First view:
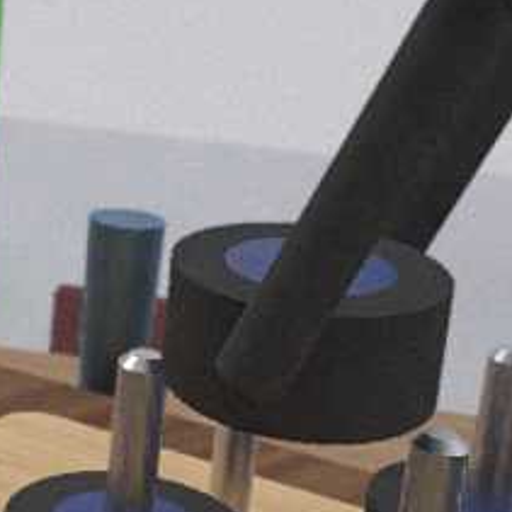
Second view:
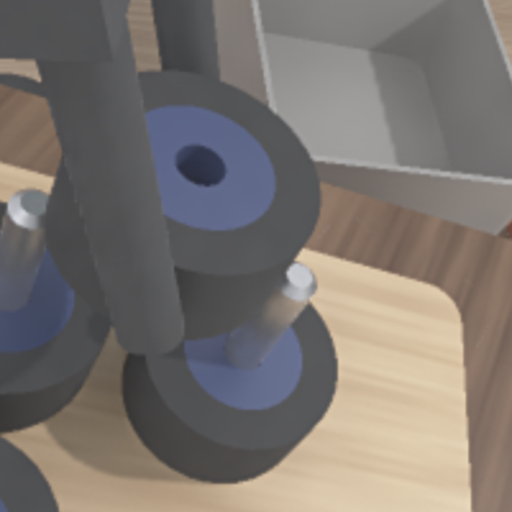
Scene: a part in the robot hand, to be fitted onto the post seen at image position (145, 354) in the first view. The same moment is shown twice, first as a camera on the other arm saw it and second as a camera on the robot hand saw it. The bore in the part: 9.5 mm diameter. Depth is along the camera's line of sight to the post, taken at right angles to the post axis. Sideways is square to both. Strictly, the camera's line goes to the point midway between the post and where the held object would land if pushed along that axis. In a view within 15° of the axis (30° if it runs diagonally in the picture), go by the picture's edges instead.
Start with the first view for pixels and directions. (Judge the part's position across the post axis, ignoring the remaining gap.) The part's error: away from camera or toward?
Toward the camera.

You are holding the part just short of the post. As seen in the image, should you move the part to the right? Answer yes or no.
No

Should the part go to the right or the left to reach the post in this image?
The left

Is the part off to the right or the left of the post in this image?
The right

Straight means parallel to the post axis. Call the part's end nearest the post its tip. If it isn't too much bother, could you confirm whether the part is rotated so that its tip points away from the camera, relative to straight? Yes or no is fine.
Yes

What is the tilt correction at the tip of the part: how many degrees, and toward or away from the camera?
3° toward the camera
